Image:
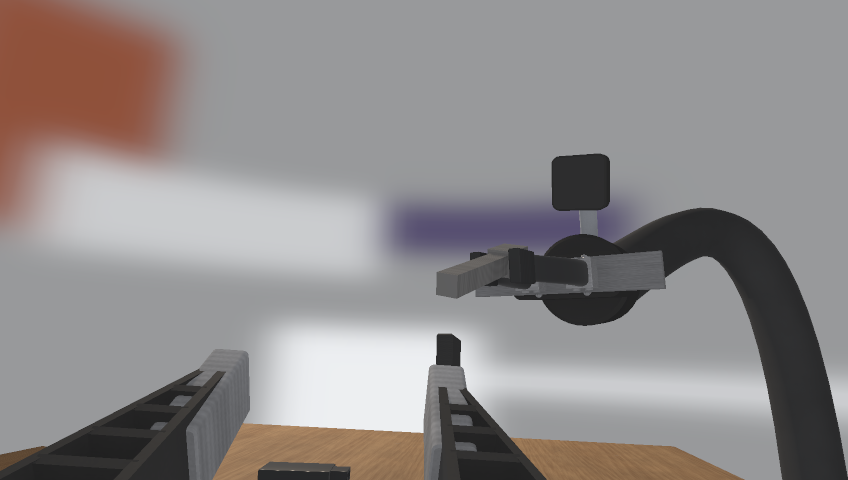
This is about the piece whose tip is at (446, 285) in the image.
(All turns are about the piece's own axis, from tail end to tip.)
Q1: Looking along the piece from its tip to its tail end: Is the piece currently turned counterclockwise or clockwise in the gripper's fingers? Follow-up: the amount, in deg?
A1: 12° clockwise
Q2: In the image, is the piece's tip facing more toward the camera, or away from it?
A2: toward
